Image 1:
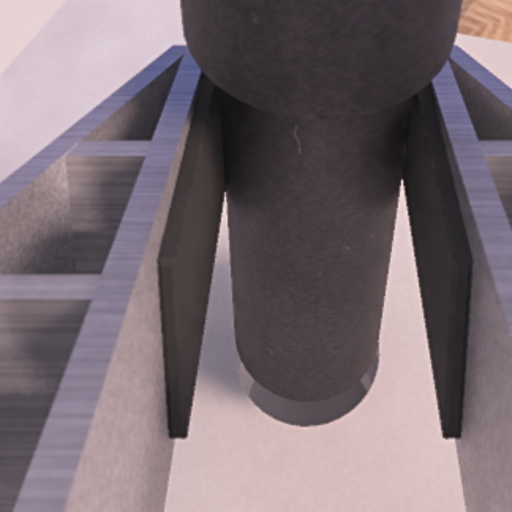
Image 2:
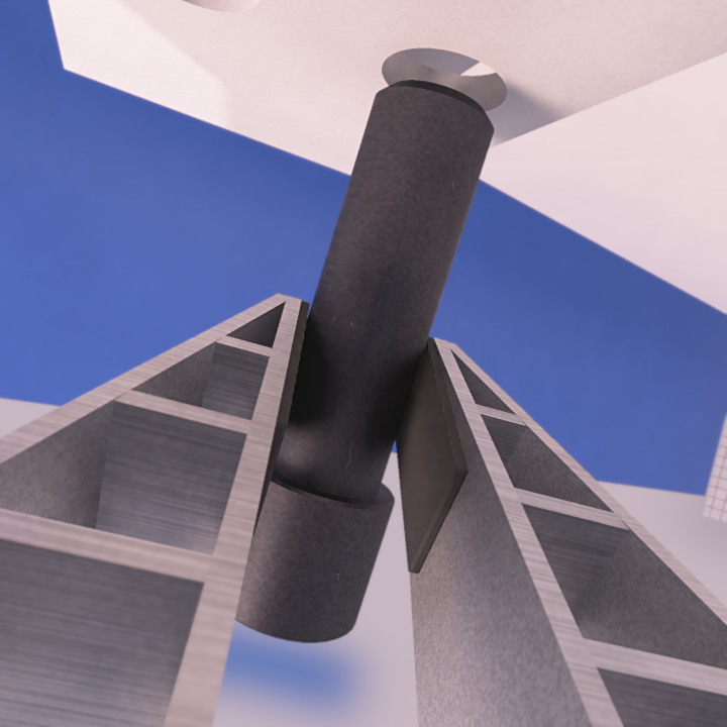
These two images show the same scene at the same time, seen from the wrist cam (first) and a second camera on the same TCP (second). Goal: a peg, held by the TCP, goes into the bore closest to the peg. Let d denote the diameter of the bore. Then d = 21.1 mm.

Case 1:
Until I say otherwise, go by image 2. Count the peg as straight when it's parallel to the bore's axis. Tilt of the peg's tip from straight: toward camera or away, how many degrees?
Toward, 4°

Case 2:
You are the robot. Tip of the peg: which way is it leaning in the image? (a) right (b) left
a

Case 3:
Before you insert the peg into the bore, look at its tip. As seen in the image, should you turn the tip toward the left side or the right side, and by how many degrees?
The left side, 4 degrees

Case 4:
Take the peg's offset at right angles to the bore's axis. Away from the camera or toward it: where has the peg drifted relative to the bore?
Away from it
